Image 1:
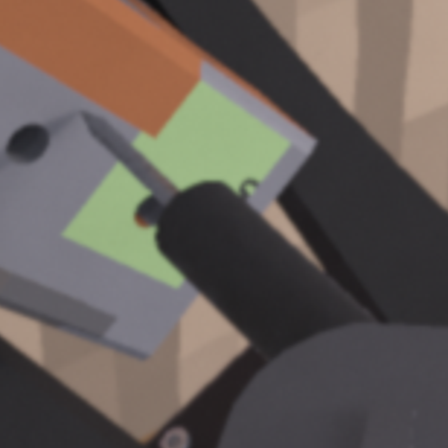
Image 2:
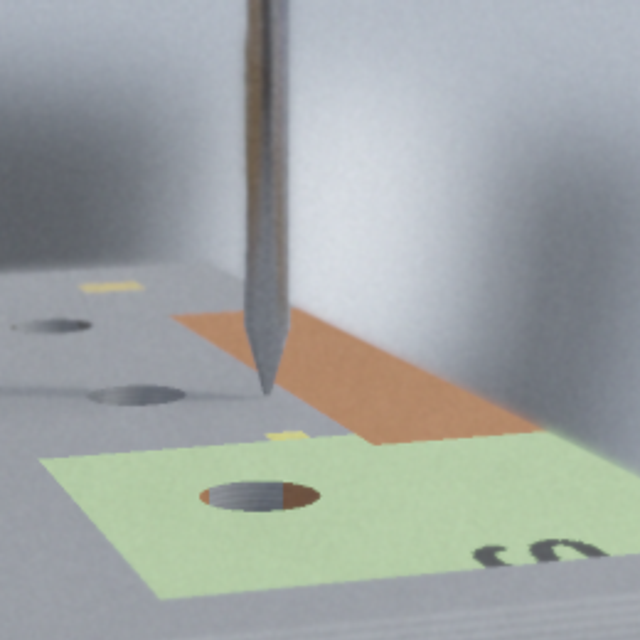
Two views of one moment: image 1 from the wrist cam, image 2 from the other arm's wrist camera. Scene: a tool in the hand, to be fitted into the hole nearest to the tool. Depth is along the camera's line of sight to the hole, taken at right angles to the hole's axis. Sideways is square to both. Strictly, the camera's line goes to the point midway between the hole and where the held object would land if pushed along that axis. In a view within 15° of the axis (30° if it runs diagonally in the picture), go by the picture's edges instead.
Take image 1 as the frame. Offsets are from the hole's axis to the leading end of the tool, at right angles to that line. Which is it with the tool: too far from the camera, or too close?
Too far from the camera, 1.4 mm.
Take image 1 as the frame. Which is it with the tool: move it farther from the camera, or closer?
Move it closer to the camera, 1.4 mm.
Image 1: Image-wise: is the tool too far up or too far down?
Too far up
